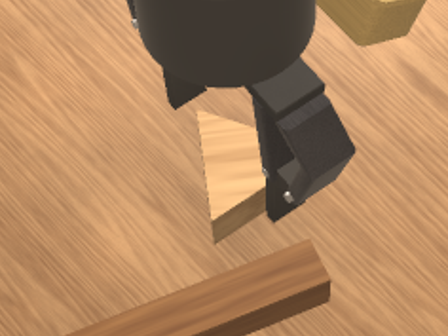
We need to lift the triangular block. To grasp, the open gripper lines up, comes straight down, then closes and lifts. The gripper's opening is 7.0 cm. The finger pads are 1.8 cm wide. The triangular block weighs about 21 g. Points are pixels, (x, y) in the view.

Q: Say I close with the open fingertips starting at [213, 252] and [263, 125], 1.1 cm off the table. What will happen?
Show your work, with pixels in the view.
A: Way in: clear.
The fingers overlap it by 1.2 cm from their tips.
Width at the pads: 5.1 cm
Once gripped, the pads press on it head-on.
Weight: about 21 g
Center of mass: [243, 172], 0.7 cm horizontally from the middle of where it's gripped
The pads can hold that.
Answer: It's held firmly, and lifts cleanly.
